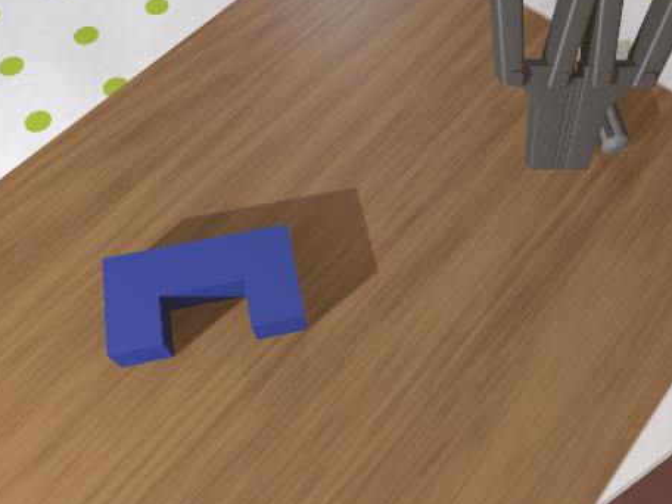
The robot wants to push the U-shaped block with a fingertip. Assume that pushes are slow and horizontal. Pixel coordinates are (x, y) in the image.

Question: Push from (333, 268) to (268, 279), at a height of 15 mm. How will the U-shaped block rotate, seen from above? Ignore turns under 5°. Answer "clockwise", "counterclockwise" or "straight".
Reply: straight
